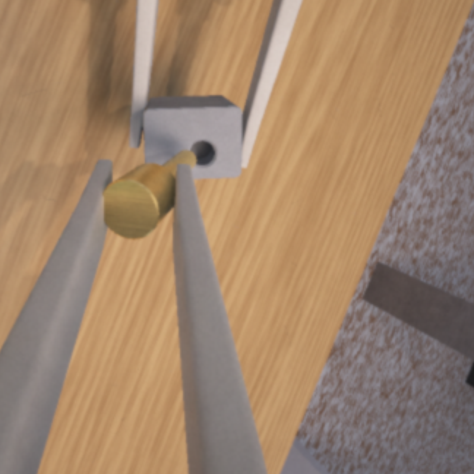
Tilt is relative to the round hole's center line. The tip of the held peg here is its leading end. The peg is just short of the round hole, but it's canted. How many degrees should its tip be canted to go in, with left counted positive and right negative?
+17.9°
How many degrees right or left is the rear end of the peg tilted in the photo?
17.9° left.
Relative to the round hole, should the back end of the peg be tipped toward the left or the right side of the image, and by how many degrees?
Toward the right side, 17.9 degrees
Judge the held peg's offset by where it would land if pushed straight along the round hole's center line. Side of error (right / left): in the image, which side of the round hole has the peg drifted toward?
Left
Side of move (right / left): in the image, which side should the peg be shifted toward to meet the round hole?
Right
